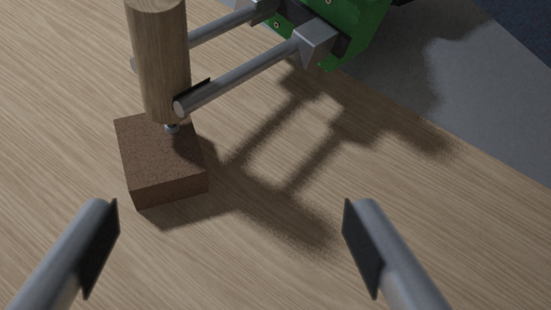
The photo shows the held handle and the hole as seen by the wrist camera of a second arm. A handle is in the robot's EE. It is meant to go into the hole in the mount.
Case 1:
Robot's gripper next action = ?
It's lined up and straight, so push it straight in.
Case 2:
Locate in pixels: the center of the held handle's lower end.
(171, 122)
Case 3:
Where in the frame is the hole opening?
(171, 123)
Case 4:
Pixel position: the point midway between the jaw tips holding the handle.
(155, 87)
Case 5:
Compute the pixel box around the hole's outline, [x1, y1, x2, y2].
[166, 118, 177, 127]
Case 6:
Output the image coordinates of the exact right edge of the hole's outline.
(177, 122)
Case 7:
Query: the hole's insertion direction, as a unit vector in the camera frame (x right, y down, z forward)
[-0.06, 0.50, 0.87]
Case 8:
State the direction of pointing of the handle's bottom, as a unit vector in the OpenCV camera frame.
[-0.06, 0.50, 0.87]
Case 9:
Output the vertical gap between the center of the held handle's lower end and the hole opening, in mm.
0.6 mm
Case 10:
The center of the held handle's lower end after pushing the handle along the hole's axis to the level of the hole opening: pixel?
(171, 123)
